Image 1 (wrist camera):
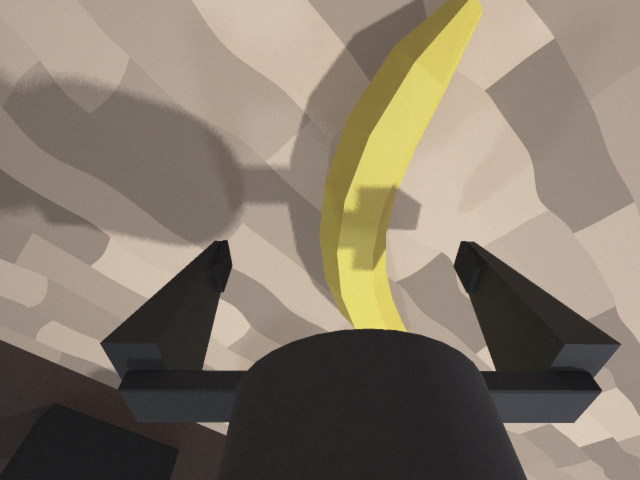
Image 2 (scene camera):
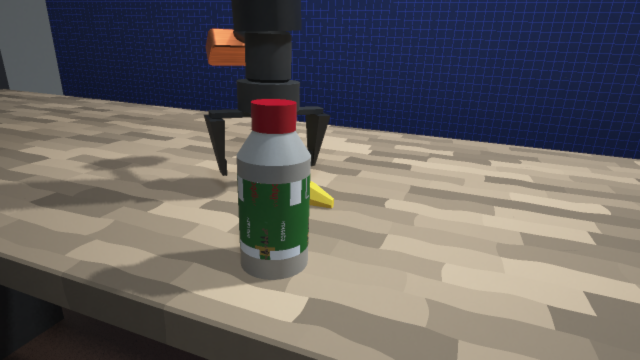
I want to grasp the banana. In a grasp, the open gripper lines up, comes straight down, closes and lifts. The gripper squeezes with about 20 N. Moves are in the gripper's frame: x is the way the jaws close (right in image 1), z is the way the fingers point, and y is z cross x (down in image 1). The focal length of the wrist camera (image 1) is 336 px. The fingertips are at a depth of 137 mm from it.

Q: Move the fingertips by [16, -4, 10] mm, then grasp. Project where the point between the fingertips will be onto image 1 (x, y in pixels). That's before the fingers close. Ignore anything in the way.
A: [381, 230]

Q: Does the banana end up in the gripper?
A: Yes
